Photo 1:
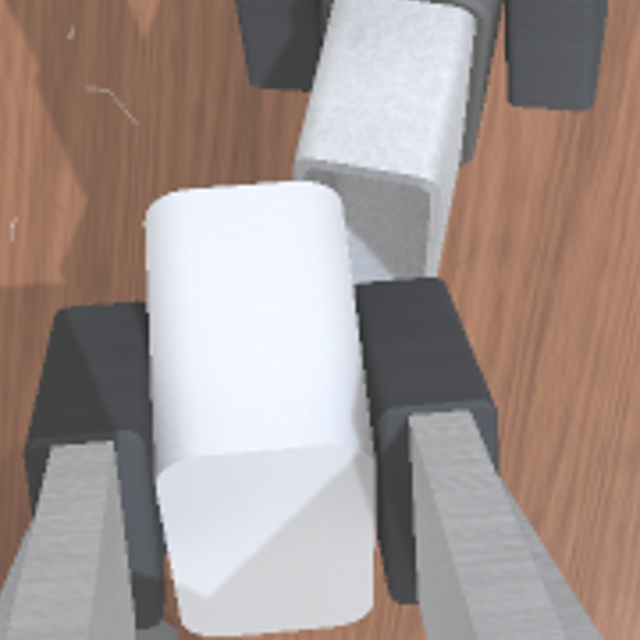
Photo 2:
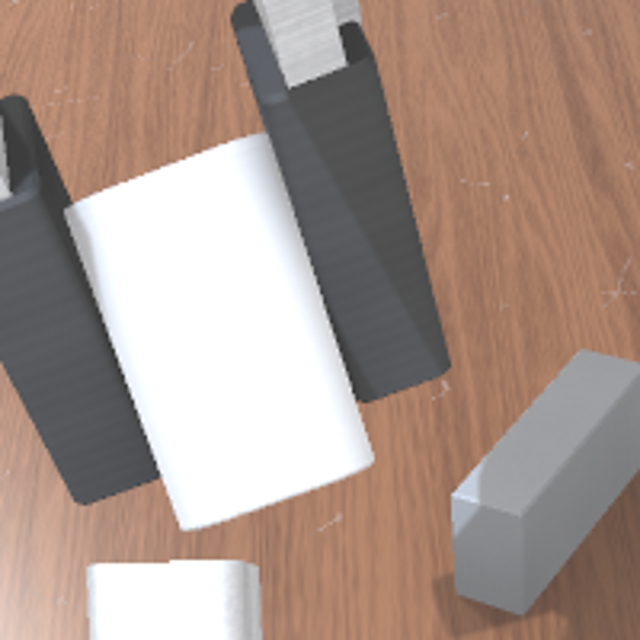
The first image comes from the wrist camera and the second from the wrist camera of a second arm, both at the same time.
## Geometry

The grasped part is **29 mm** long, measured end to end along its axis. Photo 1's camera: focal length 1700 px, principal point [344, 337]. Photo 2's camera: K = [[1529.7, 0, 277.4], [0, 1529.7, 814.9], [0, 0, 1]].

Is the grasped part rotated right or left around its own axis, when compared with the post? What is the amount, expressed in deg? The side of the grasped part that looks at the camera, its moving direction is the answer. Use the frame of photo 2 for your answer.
0.4° right
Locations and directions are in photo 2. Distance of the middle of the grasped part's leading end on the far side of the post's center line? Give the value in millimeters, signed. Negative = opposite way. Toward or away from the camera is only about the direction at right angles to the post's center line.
-1
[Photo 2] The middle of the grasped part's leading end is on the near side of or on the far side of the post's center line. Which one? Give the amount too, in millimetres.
1 mm to the near side
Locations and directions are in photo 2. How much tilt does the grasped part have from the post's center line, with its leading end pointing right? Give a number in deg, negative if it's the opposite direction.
17.8
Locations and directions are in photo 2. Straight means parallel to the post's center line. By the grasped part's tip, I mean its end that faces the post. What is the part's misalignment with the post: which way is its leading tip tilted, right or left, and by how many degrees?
Right, 17.8 degrees
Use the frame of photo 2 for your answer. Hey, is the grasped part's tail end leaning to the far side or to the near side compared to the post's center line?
near side
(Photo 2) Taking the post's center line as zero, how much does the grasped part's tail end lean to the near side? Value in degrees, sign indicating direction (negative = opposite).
9.4
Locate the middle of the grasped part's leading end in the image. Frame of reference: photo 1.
[250, 294]
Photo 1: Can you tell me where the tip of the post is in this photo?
[366, 243]
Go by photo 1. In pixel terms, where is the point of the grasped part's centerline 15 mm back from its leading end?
[261, 418]
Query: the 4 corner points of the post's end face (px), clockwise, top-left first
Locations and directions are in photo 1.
[292, 155], [441, 180], [429, 318], [301, 295]
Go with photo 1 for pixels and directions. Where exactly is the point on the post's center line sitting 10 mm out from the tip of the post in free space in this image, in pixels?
[346, 329]
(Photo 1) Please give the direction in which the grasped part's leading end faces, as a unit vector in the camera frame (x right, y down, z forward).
[-0.10, -0.81, 0.57]
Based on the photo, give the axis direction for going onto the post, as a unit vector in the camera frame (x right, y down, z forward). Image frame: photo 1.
[0.20, -0.89, 0.41]
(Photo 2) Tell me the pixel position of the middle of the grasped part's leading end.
[279, 482]
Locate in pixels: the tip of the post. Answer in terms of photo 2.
[179, 566]
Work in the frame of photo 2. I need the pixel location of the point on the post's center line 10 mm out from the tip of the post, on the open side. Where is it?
[175, 465]
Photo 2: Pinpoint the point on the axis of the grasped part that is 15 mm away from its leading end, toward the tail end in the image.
[228, 334]
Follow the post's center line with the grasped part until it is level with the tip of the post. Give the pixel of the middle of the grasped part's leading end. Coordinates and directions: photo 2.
[282, 562]
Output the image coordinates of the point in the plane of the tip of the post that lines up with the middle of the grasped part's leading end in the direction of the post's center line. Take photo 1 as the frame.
[267, 226]
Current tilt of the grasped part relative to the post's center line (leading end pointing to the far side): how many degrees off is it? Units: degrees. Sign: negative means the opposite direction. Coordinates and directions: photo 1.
13.0
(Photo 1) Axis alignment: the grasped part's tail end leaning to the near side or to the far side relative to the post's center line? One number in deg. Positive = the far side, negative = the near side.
-13.0
